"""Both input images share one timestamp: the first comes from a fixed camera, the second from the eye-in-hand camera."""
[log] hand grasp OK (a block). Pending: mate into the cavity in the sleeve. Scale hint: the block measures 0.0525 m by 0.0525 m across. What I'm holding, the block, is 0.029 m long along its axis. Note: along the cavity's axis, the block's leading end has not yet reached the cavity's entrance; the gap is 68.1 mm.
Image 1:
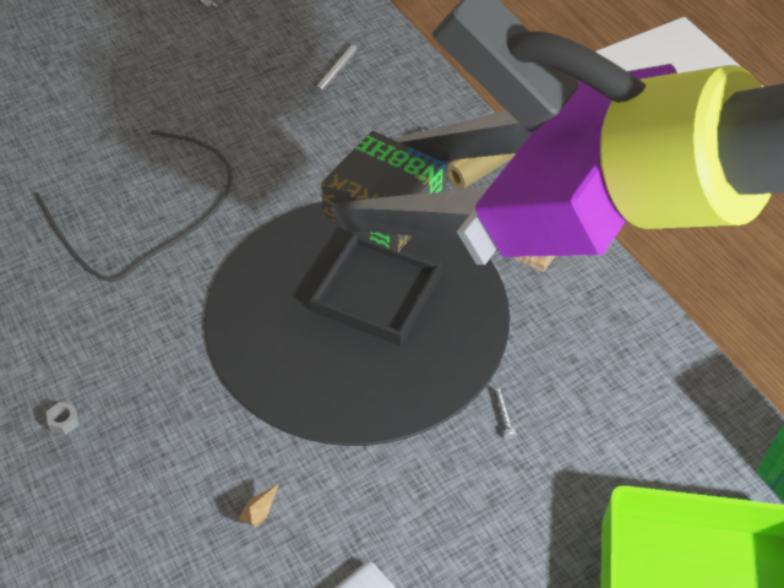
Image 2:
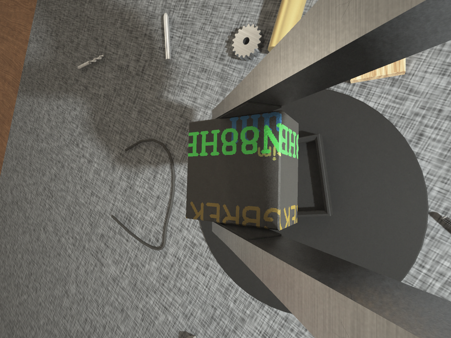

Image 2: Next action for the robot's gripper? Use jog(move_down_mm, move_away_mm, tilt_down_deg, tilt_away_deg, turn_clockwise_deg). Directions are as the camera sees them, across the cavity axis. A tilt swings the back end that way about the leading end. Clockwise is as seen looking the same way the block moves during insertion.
jog(4.7, 3.3, 2, 0, -8)
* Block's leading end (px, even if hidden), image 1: (384, 207)
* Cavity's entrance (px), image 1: (376, 281)
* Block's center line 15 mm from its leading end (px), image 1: (384, 189)
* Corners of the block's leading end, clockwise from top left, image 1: (372, 165), (443, 199), (397, 252), (324, 216)
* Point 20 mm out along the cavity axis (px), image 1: (376, 261)
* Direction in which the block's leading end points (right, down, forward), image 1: [-0.02, 0.63, 0.77]
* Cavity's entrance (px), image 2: (284, 179)
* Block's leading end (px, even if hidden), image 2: (253, 172)
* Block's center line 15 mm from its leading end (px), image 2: (241, 171)
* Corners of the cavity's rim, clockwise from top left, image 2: (250, 151), (314, 139), (324, 211), (257, 214)
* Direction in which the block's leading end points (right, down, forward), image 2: [0.52, 0.06, 0.85]
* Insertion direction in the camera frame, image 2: [0.52, 0.02, 0.86]
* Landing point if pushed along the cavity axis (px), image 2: (288, 173)
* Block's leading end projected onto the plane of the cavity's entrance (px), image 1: (385, 278)
